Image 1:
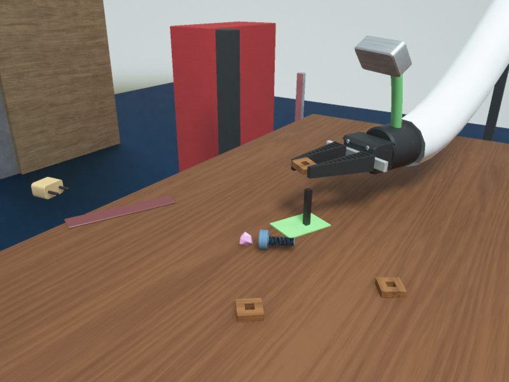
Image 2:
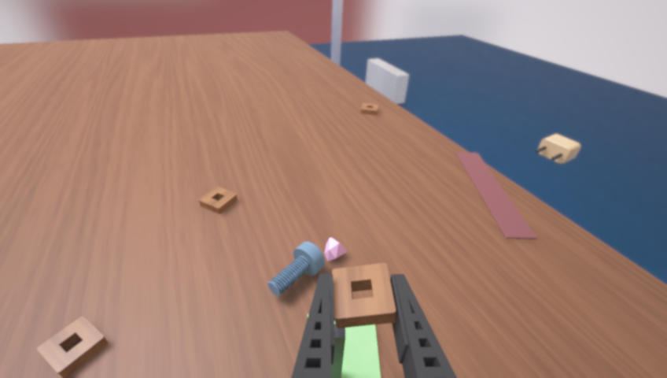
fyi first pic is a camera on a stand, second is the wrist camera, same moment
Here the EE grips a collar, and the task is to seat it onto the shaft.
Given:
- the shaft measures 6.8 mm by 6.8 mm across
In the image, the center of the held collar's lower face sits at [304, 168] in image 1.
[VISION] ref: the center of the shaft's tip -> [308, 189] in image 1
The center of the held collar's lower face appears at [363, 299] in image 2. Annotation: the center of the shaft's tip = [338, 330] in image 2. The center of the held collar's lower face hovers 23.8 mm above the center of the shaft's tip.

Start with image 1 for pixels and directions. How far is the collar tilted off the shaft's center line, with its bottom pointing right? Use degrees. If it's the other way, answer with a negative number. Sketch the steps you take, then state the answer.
Bottom at [304, 168]
10 mm back along its center line: [305, 161]
If it were straight, that would be at [304, 160]
The difference has a component of 1.0 px right
At about 0.85 px/mm, that's 1.0 / 0.85 = 1.2 mm
Its back end leans asin(1.2 / 10) = 7° that way, so its bottom points left
So: -7
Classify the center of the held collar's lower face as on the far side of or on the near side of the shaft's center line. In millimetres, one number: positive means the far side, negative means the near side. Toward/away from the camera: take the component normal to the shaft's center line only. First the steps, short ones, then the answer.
Image 1: bottom at [304, 168], shaft at [308, 189]
Image 2: bottom at [363, 299], shaft at [338, 330]
Let g be the gap along the axis, d the offset away from image 1's camera, and s the offset to the right in image 1
s ≈ -6.4 mm
In image 1 it looks 24.7 mm out along the axis: 0.92 g + 0.39 d = 24.7
In image 2 it looks 9.5 mm across the axis (right is positive): 0.82 d - 0.57 s = 9.5
Solving: g = 23.8 mm, d = 7.1 mm
So: 7.1
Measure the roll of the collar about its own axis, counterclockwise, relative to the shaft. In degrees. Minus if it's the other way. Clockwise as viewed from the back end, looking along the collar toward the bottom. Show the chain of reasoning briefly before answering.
Across its bottom, its midline runs from [296, 170] to [311, 166]
Matched to the shaft, that would run from [296, 170] to [312, 166]
So it's rolled about 1° counterclockwise
So: 1
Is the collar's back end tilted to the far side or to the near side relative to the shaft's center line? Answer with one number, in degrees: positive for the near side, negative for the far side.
8
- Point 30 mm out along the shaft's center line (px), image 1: [309, 165]
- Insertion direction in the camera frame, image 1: [-0.01, 0.92, 0.40]
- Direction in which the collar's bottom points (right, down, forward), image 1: [-0.11, 0.83, 0.54]
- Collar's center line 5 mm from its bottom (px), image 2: [362, 292]
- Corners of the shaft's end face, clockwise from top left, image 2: [330, 323], [345, 323], [345, 338], [330, 337]
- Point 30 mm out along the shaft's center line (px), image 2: [341, 290]
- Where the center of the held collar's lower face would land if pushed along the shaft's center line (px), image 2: [358, 330]
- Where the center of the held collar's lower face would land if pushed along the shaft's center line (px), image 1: [303, 186]
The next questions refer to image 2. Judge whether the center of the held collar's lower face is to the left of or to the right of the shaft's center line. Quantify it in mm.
Right, 9.4 mm
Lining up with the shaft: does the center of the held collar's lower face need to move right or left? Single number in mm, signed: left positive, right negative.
9.4
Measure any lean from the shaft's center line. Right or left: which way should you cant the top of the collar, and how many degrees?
Right, 11 degrees
